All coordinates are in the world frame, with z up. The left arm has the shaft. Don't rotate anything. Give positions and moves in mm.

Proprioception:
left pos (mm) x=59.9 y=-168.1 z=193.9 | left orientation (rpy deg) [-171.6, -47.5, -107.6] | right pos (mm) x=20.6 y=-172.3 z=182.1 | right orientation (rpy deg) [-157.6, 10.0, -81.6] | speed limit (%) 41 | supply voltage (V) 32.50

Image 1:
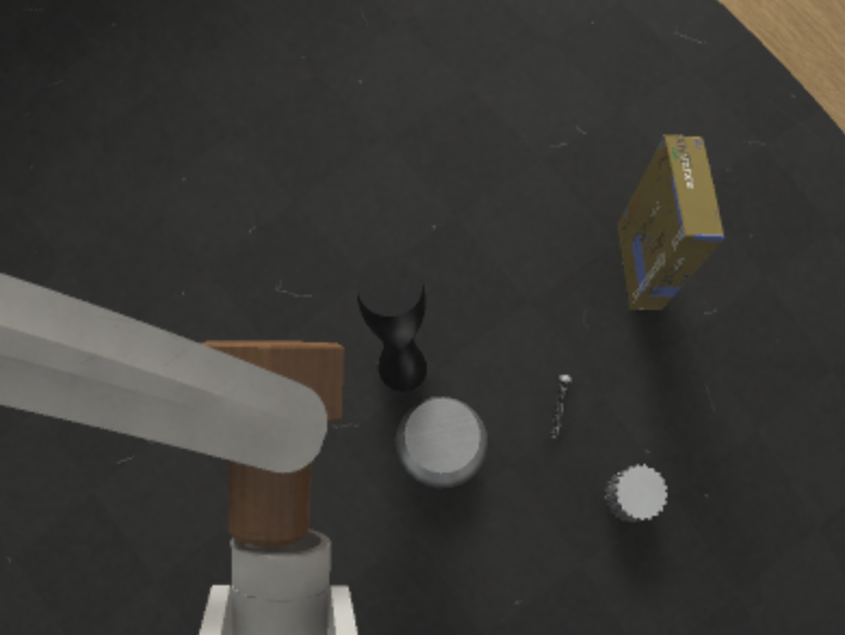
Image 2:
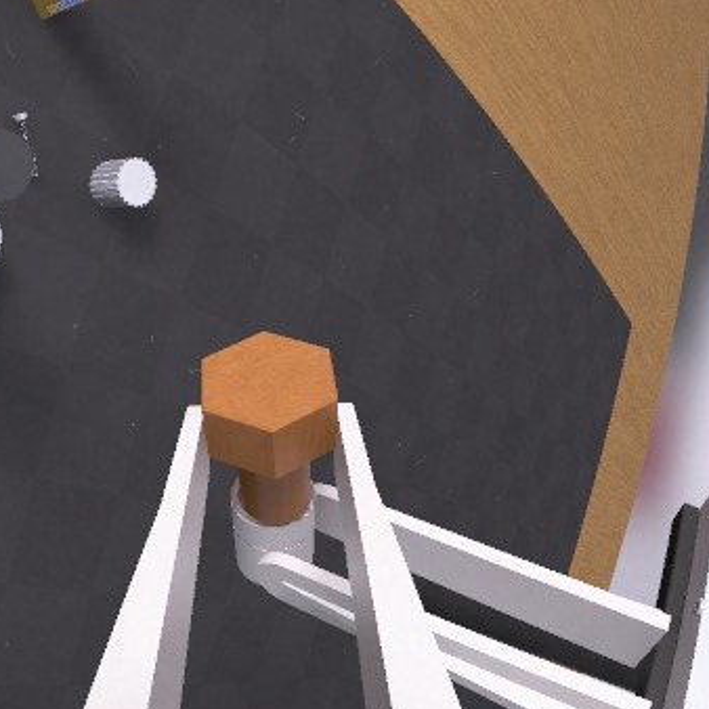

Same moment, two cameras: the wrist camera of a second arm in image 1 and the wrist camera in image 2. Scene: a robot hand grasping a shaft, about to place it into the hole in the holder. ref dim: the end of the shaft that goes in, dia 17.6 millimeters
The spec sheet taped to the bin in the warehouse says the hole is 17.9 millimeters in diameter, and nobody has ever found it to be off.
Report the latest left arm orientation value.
[-171.6, -47.5, -107.6]

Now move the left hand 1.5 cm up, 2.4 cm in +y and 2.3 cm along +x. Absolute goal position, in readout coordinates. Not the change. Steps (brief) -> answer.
Now at x=59.9 y=-168.1 z=193.9
Move by x=23.0 y=24.0 z=15.0
x: 59.9 + 23.0 = 82.9
y: -168.1 + 24.0 = -144.1
z: 193.9 + 15.0 = 208.9
Final answer: x=82.9 y=-144.1 z=208.9
